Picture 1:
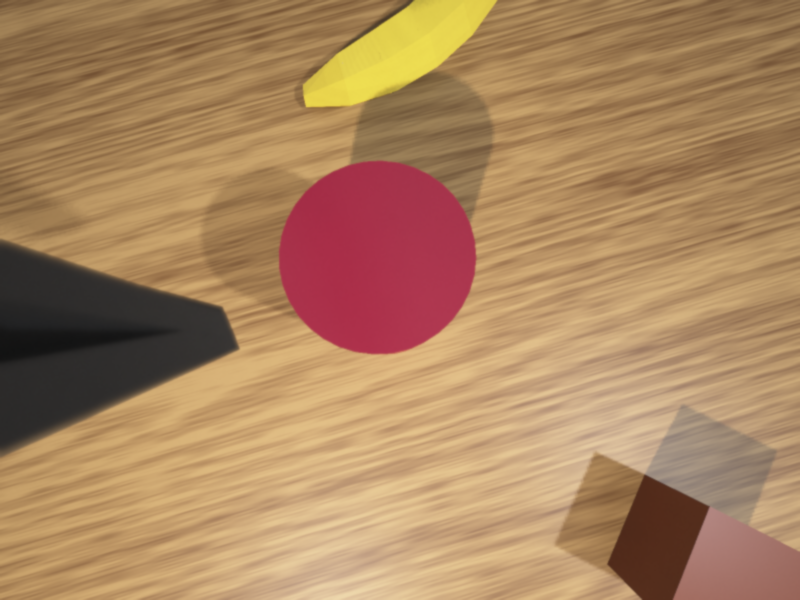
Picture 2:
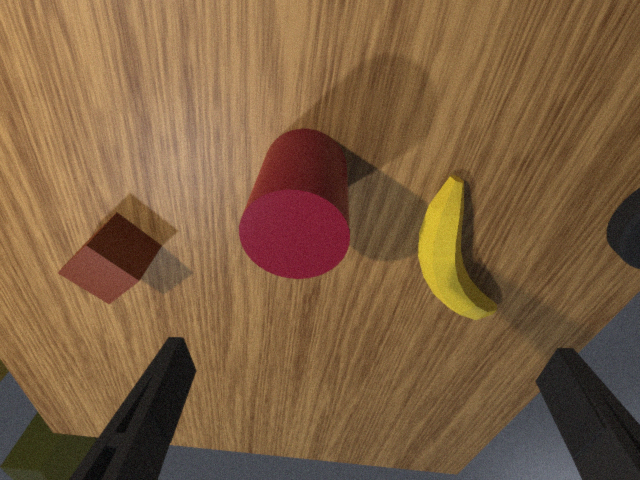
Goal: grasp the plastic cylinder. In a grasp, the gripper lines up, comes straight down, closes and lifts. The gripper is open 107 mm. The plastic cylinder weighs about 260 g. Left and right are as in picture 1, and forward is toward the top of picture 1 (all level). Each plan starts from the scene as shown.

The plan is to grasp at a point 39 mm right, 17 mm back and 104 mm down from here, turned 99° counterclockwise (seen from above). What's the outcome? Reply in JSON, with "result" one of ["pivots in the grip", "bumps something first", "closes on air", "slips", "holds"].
{"result": "holds"}

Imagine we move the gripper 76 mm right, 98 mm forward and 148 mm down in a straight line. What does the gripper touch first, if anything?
Nothing

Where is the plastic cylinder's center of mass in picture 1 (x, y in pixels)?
[383, 278]

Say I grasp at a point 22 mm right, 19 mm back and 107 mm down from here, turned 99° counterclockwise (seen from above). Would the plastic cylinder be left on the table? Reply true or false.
false

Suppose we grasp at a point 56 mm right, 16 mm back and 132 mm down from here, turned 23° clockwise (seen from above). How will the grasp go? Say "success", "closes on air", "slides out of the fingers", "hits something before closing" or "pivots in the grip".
success

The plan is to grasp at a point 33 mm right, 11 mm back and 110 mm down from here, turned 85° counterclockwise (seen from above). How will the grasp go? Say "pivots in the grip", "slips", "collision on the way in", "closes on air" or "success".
success
